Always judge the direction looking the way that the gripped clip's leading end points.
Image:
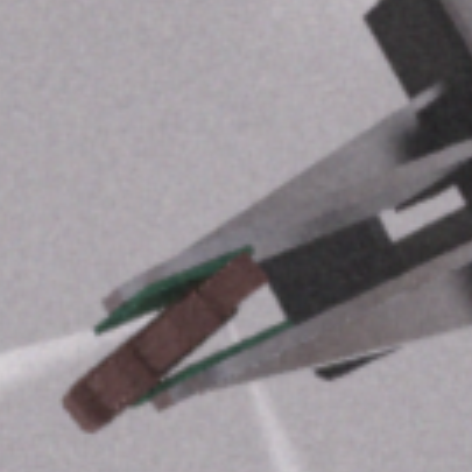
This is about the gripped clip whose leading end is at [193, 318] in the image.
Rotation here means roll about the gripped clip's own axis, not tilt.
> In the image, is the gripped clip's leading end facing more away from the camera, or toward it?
Toward

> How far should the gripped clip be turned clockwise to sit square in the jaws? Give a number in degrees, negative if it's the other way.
-14.0
